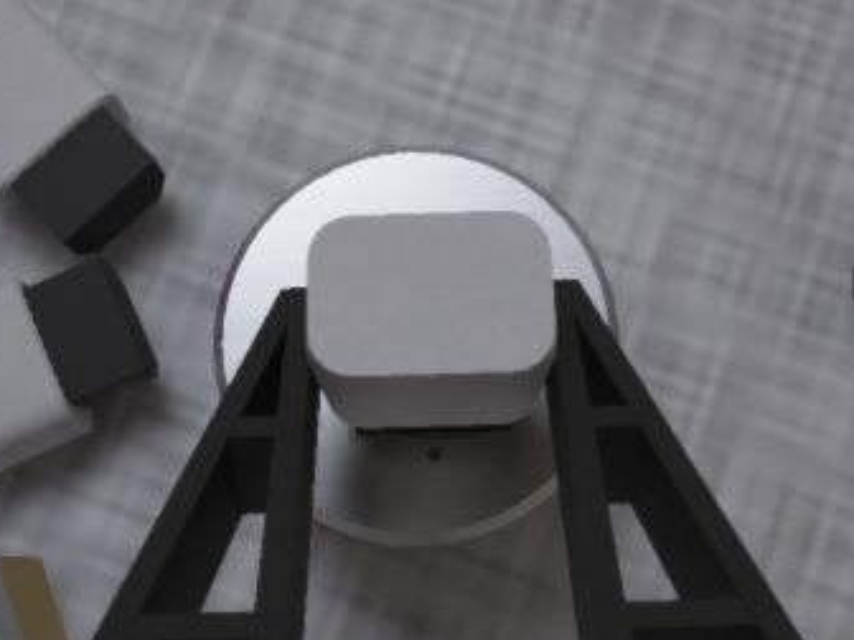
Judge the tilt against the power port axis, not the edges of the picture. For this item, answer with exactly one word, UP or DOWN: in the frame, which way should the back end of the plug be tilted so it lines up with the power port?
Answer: DOWN
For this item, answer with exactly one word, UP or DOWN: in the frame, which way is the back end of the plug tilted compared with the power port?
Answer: UP
